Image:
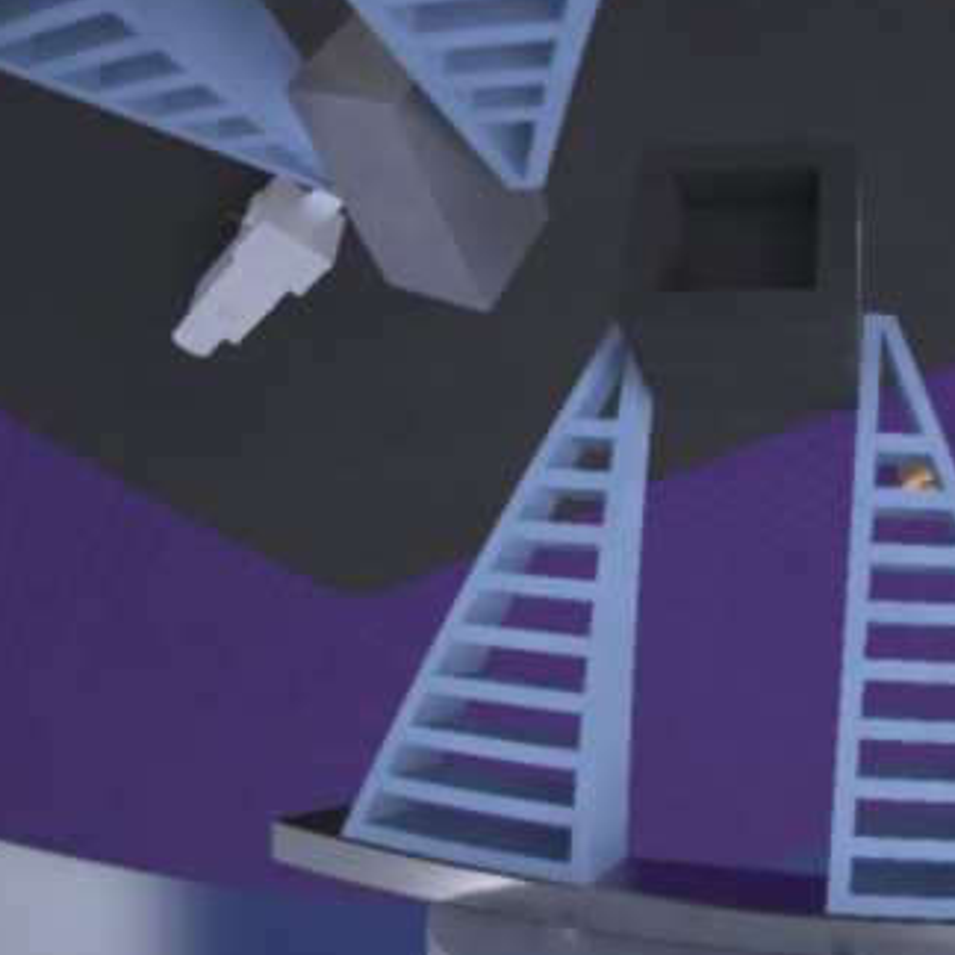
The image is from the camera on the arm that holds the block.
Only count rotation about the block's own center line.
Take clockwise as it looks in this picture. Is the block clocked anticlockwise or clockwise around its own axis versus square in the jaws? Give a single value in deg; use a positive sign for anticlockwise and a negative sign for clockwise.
-18
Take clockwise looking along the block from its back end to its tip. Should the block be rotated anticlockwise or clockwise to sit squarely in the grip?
Anticlockwise
